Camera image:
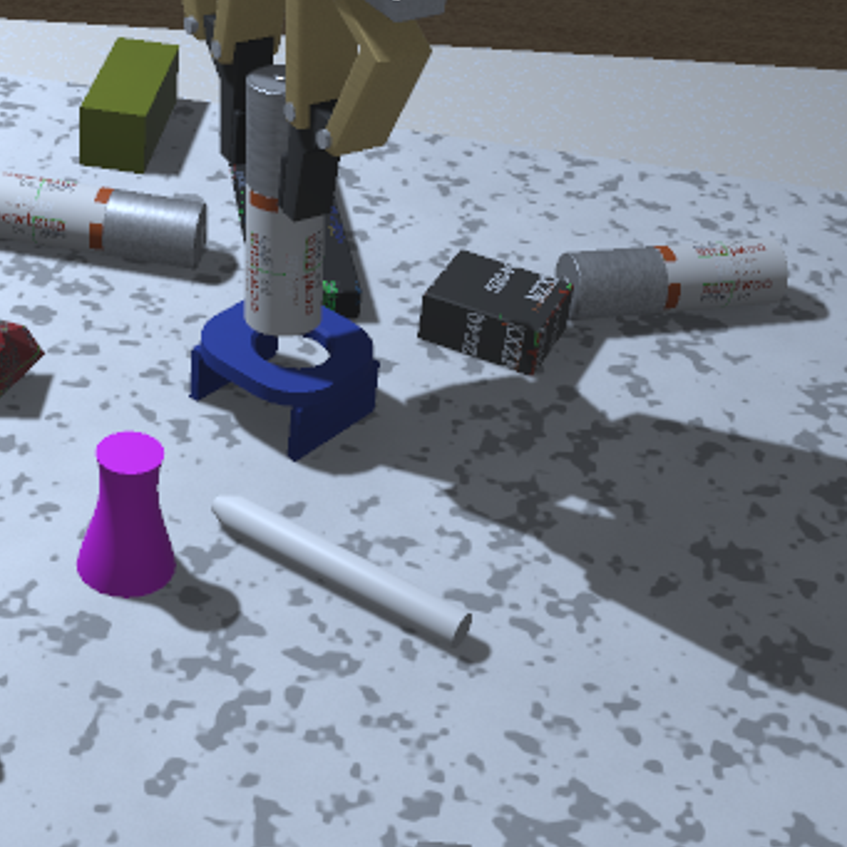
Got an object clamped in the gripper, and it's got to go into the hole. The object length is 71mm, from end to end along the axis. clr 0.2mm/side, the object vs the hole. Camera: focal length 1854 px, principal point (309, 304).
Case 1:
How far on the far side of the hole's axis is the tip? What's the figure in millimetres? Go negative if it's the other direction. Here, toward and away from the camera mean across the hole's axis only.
-1.8
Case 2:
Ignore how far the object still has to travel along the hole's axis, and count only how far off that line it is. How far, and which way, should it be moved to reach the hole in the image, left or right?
3.3 mm right
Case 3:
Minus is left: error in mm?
-3.3 mm
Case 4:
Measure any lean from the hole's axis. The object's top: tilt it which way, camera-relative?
Toward the camera.
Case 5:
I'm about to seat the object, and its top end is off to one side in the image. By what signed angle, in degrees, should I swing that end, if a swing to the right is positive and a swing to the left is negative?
3.5°
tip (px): (283, 318)
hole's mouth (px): (293, 343)
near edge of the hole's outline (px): (291, 365)
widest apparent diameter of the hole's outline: 77 px
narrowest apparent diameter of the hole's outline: 44 px
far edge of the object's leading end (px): (285, 300)
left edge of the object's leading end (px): (245, 317)
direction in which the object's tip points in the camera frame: [-0.02, 0.88, 0.48]
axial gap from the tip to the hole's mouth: 9.0 mm
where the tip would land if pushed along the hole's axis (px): (280, 345)
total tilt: 6.3°
